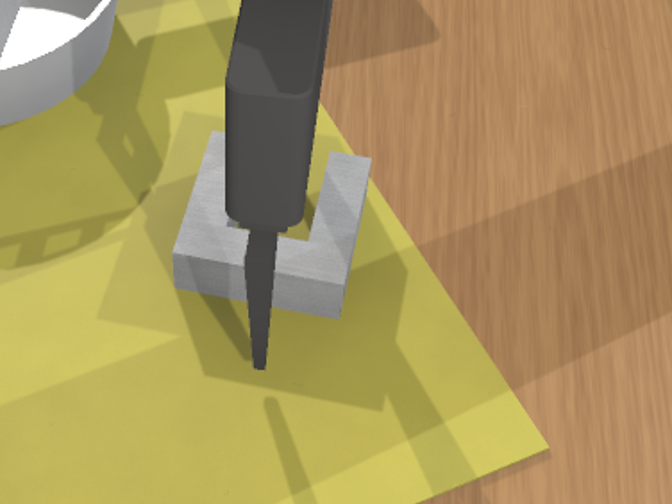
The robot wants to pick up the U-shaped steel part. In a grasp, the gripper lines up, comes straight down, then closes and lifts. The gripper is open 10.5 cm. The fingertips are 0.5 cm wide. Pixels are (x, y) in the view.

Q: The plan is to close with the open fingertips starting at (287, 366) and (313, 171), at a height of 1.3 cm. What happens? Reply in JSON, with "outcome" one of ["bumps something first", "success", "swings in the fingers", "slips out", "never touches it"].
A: {"outcome": "success"}
